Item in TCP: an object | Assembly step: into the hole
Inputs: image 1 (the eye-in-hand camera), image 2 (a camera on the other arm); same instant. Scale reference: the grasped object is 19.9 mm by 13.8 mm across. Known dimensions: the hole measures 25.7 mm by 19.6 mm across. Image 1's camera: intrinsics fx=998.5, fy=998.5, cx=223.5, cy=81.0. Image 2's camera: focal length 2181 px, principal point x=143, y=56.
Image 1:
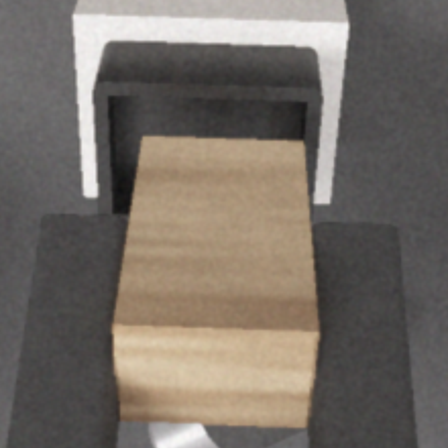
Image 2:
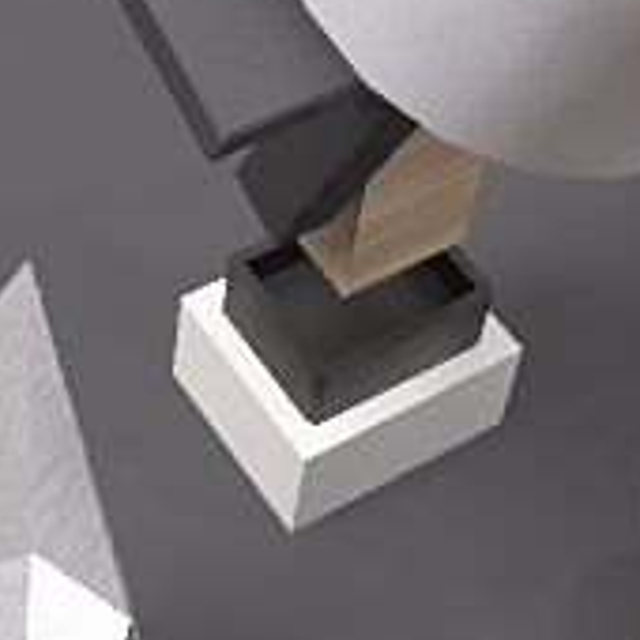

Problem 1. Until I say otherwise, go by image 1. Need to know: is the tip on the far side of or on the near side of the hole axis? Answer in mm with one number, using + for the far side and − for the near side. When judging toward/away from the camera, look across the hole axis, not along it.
-1.3
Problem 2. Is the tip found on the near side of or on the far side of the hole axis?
near side
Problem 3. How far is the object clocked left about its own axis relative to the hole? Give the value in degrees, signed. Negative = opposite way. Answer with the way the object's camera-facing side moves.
0
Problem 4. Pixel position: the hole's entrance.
x=206, y=160
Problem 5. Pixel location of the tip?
x=221, y=181
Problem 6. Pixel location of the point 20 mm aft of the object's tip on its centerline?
x=217, y=292
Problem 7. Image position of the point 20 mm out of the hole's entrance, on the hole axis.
x=200, y=262
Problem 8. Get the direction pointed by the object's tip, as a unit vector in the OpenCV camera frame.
[0.02, -0.53, 0.85]
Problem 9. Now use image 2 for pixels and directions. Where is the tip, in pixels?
x=374, y=234
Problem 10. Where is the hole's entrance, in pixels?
x=360, y=275
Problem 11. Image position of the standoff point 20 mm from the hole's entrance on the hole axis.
x=380, y=181
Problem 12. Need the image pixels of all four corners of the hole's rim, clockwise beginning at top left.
x=243, y=262, x=394, y=192, x=478, y=289, x=324, y=364
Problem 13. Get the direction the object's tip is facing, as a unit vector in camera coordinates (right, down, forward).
[-0.05, 0.69, 0.72]
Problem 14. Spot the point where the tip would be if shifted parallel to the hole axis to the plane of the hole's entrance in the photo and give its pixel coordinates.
x=368, y=263
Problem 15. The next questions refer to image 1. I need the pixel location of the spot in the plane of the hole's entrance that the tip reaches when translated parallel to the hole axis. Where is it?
x=222, y=153
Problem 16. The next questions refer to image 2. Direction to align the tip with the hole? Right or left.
left
